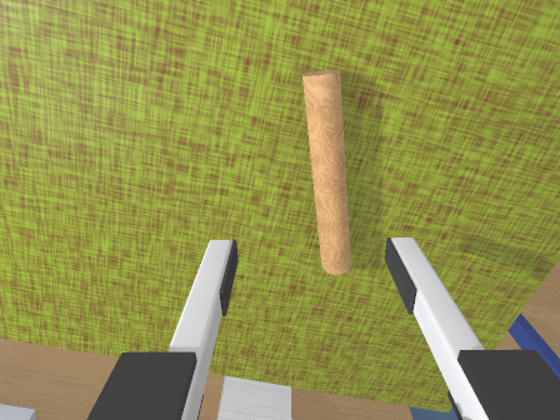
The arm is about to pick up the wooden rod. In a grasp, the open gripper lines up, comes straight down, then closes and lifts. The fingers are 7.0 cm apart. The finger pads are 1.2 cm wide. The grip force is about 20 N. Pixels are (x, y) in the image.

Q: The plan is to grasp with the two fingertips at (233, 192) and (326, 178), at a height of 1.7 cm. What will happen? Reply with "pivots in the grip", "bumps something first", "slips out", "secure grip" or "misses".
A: bumps something first
